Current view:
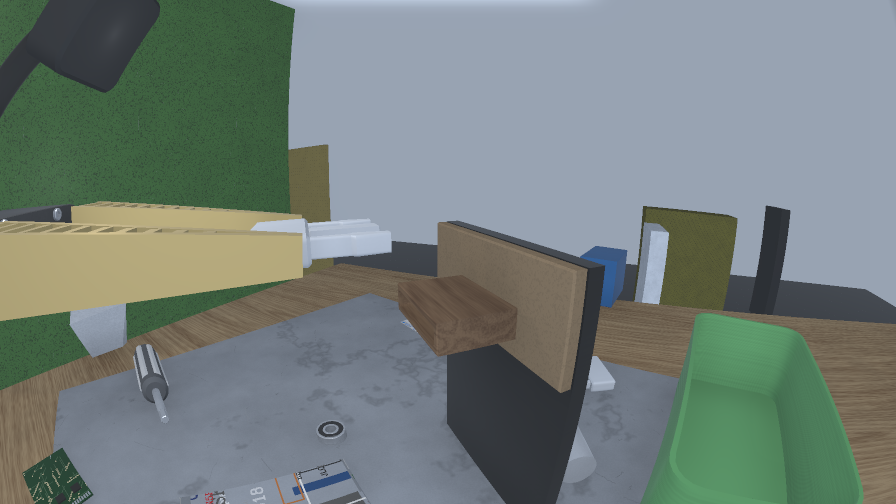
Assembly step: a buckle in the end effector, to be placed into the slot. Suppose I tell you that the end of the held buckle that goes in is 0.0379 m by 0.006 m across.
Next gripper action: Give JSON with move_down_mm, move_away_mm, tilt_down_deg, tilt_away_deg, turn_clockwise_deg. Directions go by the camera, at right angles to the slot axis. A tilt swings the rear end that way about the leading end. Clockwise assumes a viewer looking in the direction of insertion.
{"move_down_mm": 29.5, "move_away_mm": 9.9, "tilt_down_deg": 0, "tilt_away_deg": 0, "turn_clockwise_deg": 0}
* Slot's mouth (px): [414, 315]
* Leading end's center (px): [378, 233]
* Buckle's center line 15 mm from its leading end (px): [333, 236]
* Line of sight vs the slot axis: 74 degrees
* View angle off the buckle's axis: 78 degrees
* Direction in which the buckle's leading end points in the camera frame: [0.92, -0.09, 0.39]
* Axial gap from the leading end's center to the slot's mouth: 11.9 mm
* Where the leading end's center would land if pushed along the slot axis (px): [412, 230]
